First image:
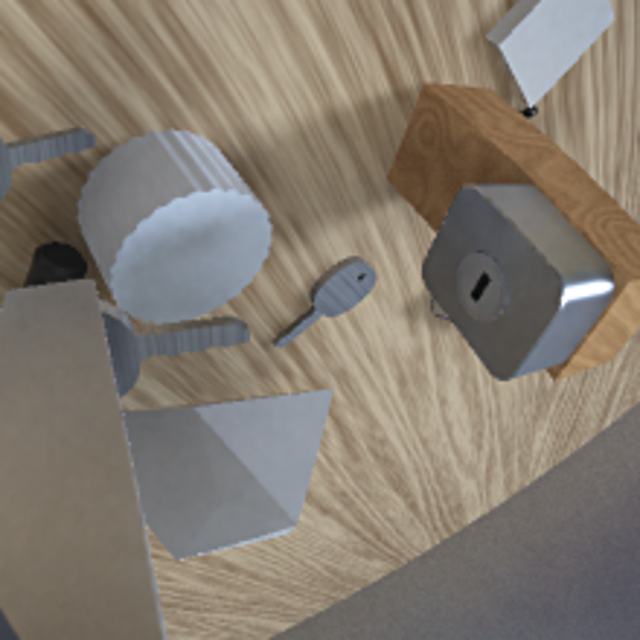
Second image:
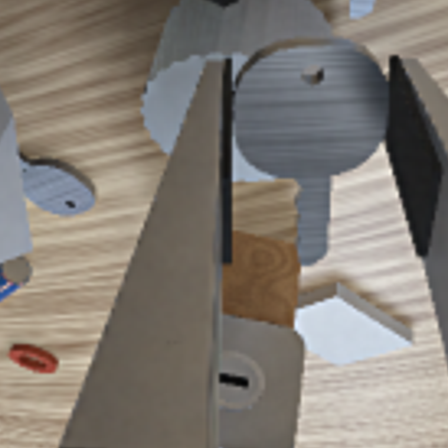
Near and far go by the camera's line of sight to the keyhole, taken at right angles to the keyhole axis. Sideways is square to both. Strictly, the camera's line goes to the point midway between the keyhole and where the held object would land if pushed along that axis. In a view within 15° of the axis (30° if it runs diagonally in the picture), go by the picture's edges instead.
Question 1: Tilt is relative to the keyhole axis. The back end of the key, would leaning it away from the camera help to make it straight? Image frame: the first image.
No
